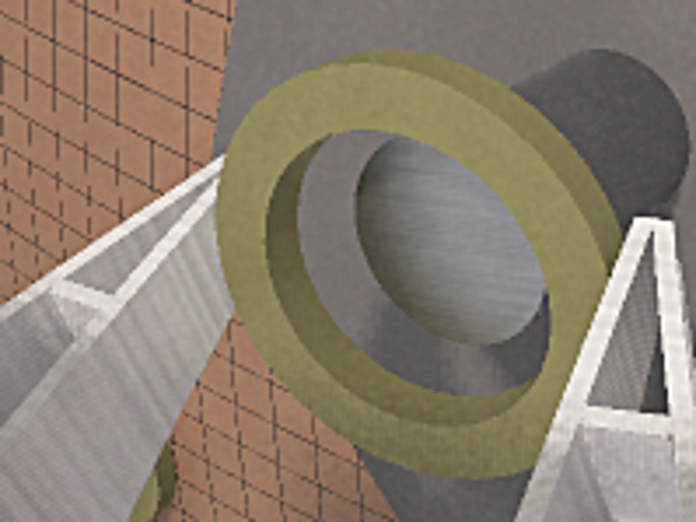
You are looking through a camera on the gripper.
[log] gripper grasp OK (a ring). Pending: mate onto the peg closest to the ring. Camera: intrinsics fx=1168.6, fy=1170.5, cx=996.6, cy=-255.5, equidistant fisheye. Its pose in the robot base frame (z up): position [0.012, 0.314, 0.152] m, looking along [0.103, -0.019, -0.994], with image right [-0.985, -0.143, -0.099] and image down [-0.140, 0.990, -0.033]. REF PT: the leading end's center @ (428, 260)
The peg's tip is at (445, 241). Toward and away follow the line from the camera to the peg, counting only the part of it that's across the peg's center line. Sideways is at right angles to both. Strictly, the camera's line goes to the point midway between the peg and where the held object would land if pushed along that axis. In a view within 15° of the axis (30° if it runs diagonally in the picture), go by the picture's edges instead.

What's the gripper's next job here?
Tilt the ring's tail end 4° toward the top of the picture and 5° away from the viewer, pivoting on its leading end. Then slide it straight on.

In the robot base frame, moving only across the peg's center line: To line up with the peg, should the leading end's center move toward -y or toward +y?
-y

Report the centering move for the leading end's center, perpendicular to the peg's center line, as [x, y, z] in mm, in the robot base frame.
[0.1, -0.7, 0.0]

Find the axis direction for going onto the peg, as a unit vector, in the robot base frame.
[0.00, 0.00, -1.00]

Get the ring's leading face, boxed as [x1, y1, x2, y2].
[250, 49, 634, 447]

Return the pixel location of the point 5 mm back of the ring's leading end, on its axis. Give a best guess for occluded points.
(406, 279)

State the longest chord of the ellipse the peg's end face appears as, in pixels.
231 px

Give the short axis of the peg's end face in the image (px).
166 px

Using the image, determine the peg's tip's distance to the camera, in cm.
12.4 cm

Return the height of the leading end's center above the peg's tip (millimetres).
3.6 mm

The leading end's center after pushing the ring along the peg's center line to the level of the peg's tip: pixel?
(446, 248)
